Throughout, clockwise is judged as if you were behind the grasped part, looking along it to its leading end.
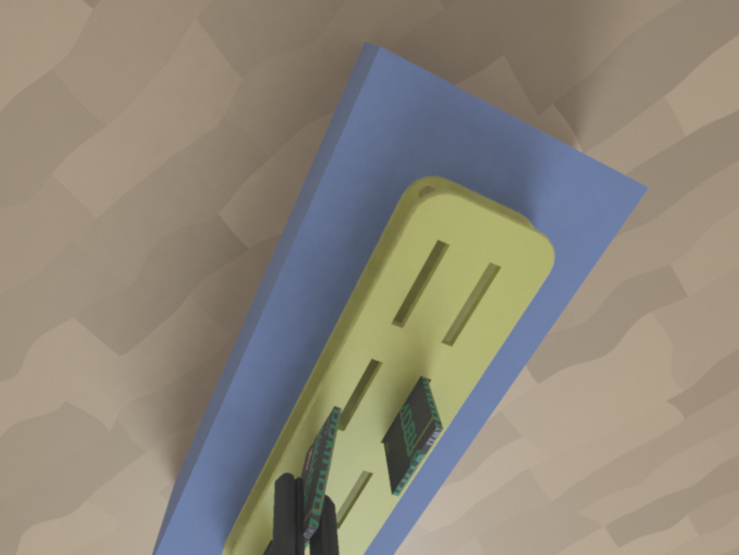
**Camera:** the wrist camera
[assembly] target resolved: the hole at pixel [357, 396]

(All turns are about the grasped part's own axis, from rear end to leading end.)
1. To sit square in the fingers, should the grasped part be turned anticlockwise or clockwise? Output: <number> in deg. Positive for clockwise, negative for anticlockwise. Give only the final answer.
+24.6

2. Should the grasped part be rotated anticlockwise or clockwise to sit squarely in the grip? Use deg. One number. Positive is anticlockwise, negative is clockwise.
-24.6
